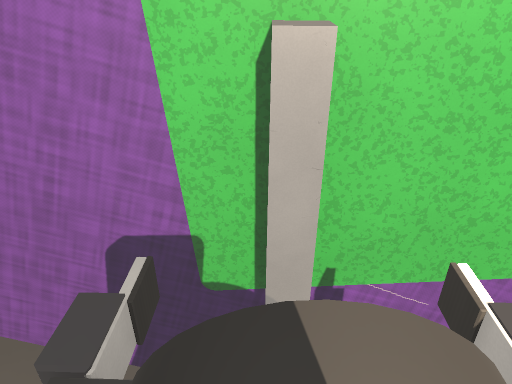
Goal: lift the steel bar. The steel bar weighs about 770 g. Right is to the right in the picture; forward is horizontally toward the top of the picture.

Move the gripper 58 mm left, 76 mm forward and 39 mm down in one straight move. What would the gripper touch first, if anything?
Nothing

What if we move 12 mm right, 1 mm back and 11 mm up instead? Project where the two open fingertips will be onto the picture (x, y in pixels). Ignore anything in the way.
[183, 303] and [494, 311]

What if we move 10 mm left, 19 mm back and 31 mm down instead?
[160, 261] and [381, 266]
